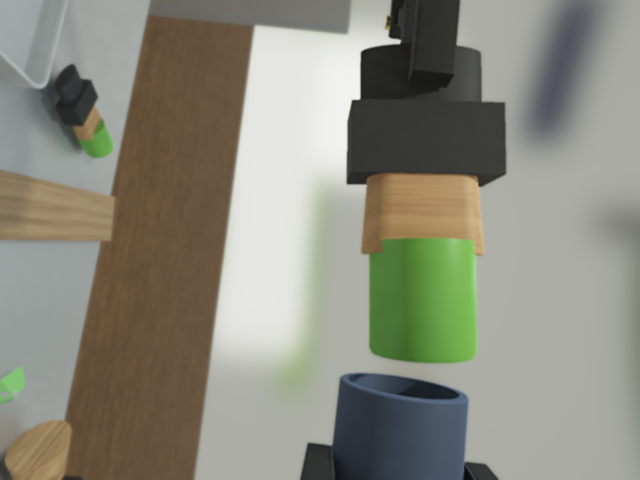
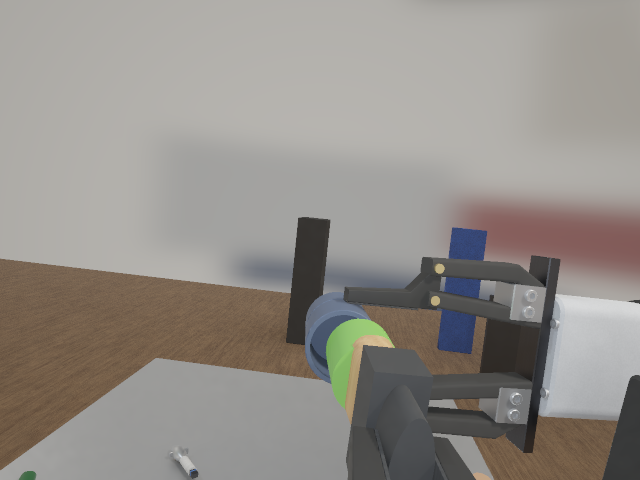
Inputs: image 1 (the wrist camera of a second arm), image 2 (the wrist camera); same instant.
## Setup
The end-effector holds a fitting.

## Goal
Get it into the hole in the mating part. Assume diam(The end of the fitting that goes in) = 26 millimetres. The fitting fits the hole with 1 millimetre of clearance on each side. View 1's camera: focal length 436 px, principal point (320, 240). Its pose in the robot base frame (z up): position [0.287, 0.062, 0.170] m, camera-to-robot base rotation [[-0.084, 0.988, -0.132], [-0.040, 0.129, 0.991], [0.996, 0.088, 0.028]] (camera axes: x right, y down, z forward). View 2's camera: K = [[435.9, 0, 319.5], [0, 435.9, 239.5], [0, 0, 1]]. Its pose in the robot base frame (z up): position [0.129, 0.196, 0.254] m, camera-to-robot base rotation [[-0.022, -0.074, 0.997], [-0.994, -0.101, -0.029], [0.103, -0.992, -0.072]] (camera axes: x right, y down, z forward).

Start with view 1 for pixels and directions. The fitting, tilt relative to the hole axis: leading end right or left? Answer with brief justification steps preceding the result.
Leading end at (421, 353)
50 mm back along its center line: (420, 155)
If it were straight, that would be at (438, 159)
The difference has a component of 17.8 px left
At about 3.96 px/mm, that's 17.8 / 3.96 = 4.5 mm
Its rear end leans asin(4.5 / 50) = 5° that way, so its leading end points right
Answer: Right
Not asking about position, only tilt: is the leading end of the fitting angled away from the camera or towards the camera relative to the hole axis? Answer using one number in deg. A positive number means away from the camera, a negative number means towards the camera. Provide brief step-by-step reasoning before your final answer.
Leading end at (421, 353)
50 mm back along its center line: (420, 155)
If it were straight, that would be at (438, 159)
The difference has a component of 4.9 px towards the camera
At about 1.31 px/mm, that's 4.9 / 1.31 = 3.7 mm
Its rear end leans asin(3.7 / 50) = 4° that way, so its leading end points away from the camera
Answer: 4
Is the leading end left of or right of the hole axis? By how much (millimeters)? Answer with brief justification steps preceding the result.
Leading end at (421, 353), hole at (402, 385)
Gap along the axis ≈ 8.9 mm
Pushed straight in, it lands at (418, 390)
Its miss has a component of 16.1 px right
Scale that way ≈ 4.12 px/mm
Offset = 16.1 / 4.12 = 3.9 mm
Answer: Right, 3.9 mm
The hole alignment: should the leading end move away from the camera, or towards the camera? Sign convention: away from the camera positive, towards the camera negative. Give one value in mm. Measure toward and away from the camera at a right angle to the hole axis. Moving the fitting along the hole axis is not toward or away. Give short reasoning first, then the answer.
View 1: leading end at (421, 353), hole at (402, 385)
View 2: leading end at (357, 348), hole at (343, 348)
Let g be the gap along the axis, d the offset away from view 1's camera, and s the offset to the right in view 1
s ≈ 3.9 mm
In view 1 it looks 8.2 mm out along the axis: 0.99 g + 0.16 d = 8.2
In view 2 it looks 5.5 mm across the axis (right is positive): -0.81 d + 0.59 s = 5.5
Solving: g = 8.9 mm, d = -3.9 mm
Answer: 3.9
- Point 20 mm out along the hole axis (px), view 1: (409, 306)
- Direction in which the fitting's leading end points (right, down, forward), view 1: [-0.02, 1.00, -0.08]
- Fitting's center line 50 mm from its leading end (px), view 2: (384, 417)
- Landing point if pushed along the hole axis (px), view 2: (355, 342)
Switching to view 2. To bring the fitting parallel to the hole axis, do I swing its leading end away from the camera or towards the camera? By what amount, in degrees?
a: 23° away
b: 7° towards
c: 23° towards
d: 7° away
d
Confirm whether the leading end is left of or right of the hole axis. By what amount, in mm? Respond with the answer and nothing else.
Right, 5.6 mm
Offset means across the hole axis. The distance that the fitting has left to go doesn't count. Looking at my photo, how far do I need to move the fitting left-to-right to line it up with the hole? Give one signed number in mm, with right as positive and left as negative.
-5.6 mm
